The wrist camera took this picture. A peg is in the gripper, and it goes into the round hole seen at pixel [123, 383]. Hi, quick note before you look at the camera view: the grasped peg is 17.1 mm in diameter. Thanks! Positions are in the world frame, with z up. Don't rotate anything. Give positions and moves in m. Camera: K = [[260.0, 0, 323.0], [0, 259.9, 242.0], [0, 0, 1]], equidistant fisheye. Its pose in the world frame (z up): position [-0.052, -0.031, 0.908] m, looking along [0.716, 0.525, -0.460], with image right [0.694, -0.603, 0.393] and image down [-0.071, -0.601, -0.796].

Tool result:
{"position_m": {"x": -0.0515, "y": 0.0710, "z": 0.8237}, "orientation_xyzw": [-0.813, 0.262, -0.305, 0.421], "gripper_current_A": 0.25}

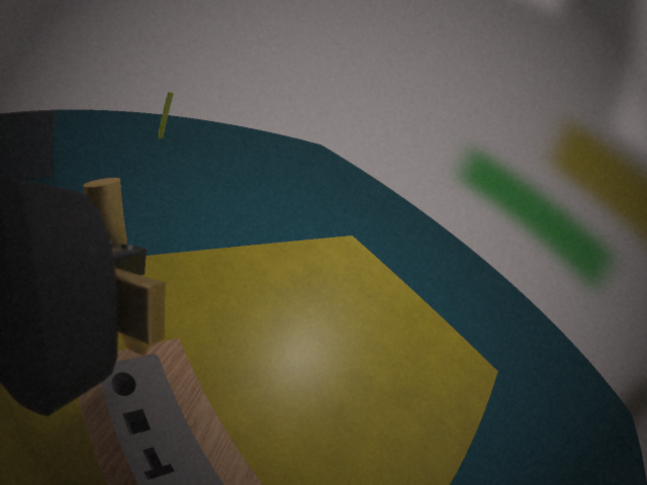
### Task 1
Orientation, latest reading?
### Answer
[-0.813, 0.262, -0.305, 0.421]
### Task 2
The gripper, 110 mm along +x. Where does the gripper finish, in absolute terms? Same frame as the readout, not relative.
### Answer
{"x": 0.0585, "y": 0.0710, "z": 0.8237}
